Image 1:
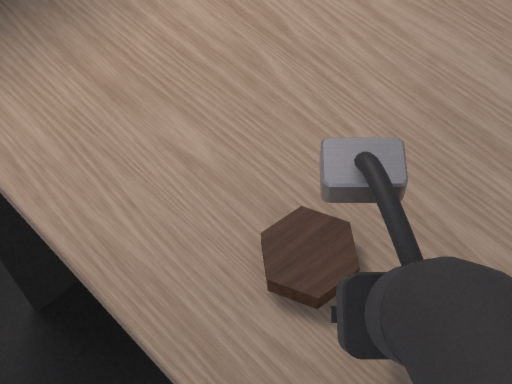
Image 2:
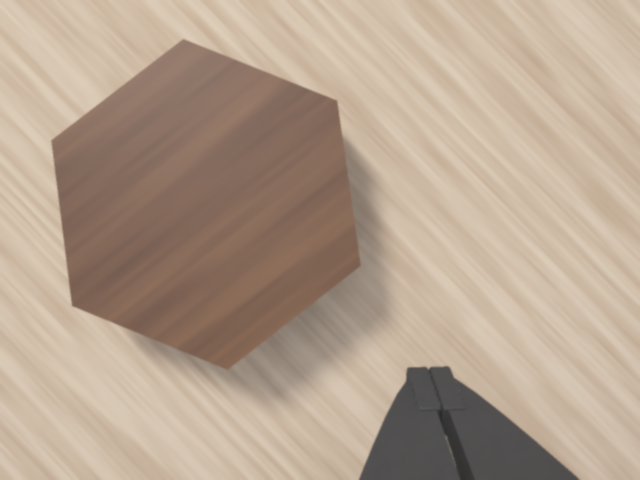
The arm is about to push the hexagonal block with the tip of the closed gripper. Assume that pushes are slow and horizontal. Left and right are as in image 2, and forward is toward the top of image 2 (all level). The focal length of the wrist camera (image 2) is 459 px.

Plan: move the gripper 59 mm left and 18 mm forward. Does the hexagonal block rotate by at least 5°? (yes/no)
yes
